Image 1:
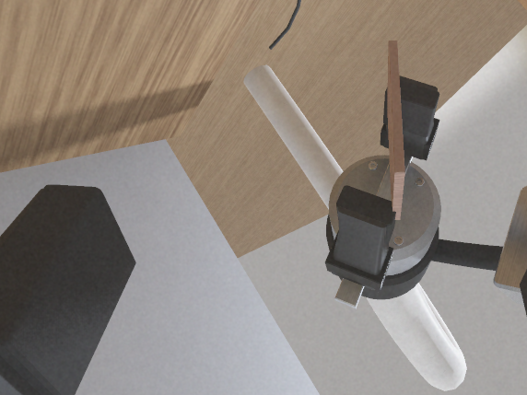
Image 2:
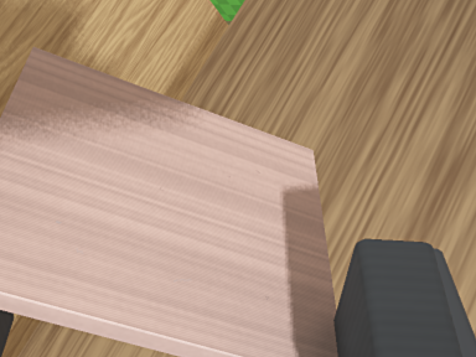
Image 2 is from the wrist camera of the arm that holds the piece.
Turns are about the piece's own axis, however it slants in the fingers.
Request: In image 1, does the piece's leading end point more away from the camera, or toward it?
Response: toward

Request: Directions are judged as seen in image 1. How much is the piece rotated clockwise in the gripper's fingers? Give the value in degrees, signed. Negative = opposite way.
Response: -22

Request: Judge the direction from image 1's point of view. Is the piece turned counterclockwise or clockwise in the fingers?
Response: counterclockwise
